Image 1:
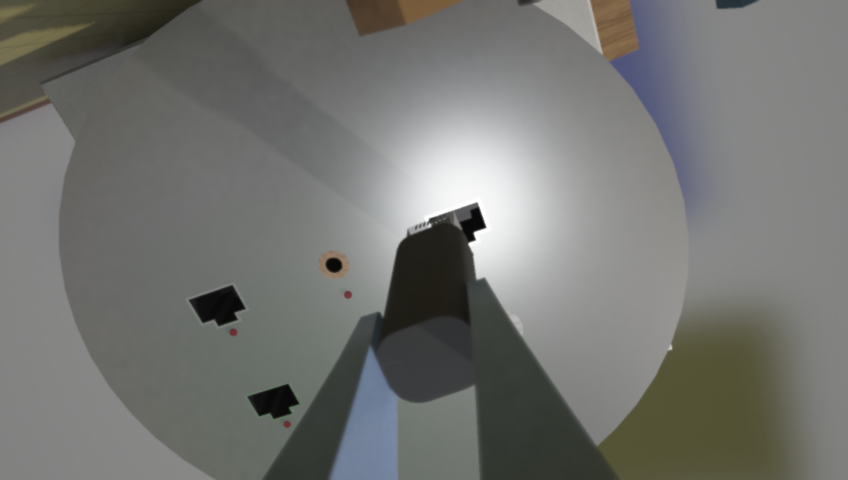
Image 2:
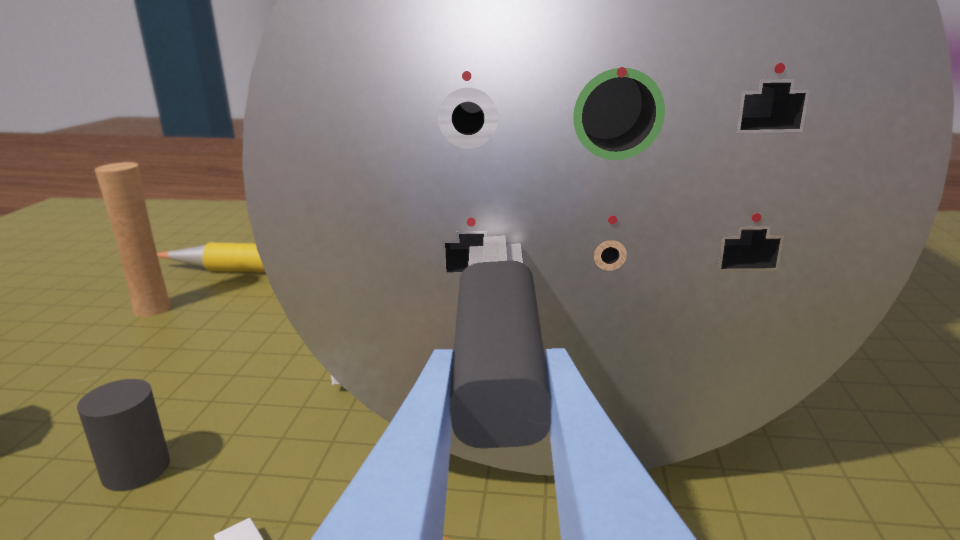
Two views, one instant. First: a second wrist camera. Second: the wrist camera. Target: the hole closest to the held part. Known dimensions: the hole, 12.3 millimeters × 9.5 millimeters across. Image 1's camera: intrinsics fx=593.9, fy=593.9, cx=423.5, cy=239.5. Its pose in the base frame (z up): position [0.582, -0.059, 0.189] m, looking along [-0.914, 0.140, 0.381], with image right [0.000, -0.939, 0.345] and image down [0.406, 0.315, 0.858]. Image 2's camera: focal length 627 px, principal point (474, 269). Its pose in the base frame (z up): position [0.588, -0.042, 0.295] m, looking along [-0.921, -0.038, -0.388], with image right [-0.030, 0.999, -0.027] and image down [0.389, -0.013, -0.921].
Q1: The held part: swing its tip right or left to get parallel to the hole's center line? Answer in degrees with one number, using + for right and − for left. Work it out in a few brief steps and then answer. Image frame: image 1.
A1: Tip at (435, 231)
50 mm back along its center line: (432, 341)
If it were straight, that would be at (441, 355)
The difference has a component of 7.9 px left
At about 6.38 px/mm, that's 7.9 / 6.38 = 1.2 mm
Its back end leans asin(1.2 / 50) = 1° that way, so its tip points right
Answer: -1

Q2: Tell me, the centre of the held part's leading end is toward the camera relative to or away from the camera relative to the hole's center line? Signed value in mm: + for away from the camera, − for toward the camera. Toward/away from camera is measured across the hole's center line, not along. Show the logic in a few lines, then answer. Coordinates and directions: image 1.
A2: Image 1: tip at (435, 231), hole at (457, 223)
Image 2: tip at (496, 257), hole at (472, 257)
Let g be the gap along the axis, d the offset away from image 1's camera, and s the offset to the right in image 1
s ≈ -5.3 mm
In image 1 it looks 1.2 mm out along the axis: 0.38 g + 0.92 d + 0.05 s = 1.2
In image 2 it looks -0.4 mm out along the axis: 0.37 g - 0.92 d - 0.13 s = -0.4
Solving: g = 0.5 mm, d = 1.4 mm
Answer: +1.4

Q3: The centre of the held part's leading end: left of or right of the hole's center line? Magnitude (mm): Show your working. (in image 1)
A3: Tip at (435, 231), hole at (457, 223)
Gap along the axis ≈ 0.4 mm
Pushed straight in, it lands at (435, 230)
Its miss has a component of 22.6 px left
Scale that way ≈ 4.27 px/mm
Offset = 22.6 / 4.27 = 5.3 mm
Answer: 5.3 mm left

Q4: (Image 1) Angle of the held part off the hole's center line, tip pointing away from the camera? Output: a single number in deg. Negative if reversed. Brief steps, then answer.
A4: If it were straight, the held part would be seen about 23° from end-on
It's seen about 20° from end-on
Its back end leans 23 - 20 = 3° toward the camera, so its tip points away from the camera
Answer: +3

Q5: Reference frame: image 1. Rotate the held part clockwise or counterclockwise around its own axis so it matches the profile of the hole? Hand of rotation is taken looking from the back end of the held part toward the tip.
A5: clockwise
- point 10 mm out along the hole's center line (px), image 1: (460, 240)
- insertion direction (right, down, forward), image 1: [0.00, -0.41, 0.91]
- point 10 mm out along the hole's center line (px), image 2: (470, 274)
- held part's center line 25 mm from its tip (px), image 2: (497, 312)
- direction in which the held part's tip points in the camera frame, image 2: [0.02, -0.44, 0.90]
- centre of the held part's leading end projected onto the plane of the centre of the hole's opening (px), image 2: (495, 257)

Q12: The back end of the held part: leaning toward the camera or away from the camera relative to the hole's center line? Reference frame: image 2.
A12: away

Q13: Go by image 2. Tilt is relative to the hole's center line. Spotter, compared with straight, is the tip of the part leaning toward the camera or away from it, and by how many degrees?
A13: Toward the camera, 3°
